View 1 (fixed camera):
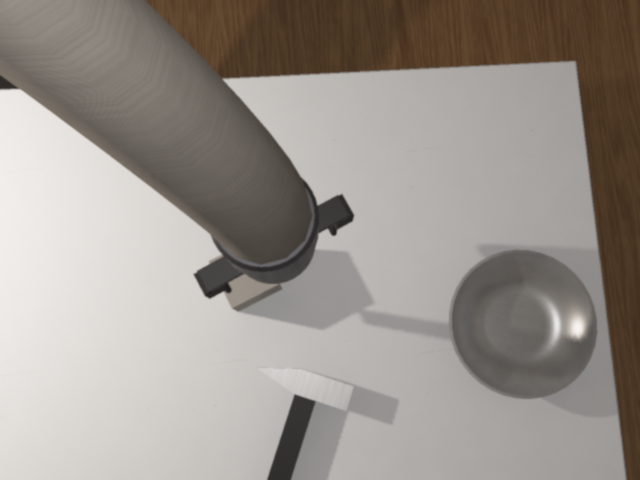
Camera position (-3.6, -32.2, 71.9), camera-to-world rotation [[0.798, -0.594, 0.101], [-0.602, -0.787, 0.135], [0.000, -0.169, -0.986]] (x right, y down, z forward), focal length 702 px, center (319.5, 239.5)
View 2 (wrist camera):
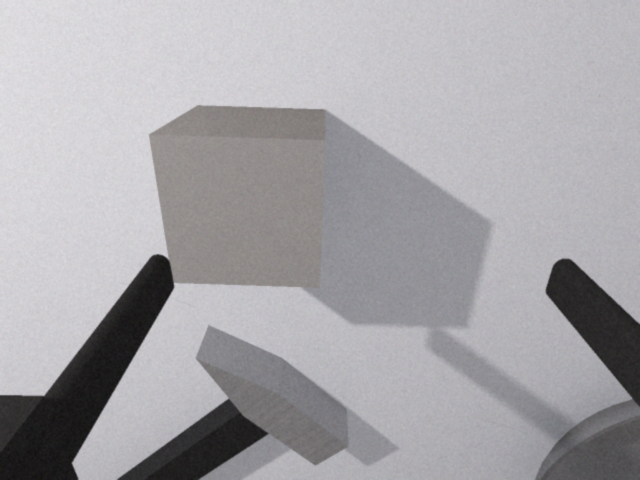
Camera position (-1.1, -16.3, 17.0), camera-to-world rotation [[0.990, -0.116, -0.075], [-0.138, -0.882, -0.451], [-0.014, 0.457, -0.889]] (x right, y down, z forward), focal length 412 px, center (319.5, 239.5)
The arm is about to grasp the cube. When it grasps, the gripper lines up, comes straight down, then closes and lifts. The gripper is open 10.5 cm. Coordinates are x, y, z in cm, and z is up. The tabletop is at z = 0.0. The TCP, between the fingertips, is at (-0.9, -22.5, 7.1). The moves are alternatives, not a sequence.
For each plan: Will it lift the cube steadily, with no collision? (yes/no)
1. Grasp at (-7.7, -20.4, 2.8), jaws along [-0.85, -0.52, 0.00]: no
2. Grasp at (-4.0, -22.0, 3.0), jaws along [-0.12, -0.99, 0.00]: yes
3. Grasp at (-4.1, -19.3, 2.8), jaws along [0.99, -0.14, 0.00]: yes
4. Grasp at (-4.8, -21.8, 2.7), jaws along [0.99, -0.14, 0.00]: yes
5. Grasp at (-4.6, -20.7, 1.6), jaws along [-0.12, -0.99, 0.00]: yes
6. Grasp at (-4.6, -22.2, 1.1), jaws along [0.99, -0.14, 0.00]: yes
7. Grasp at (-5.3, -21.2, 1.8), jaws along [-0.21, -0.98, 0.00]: yes
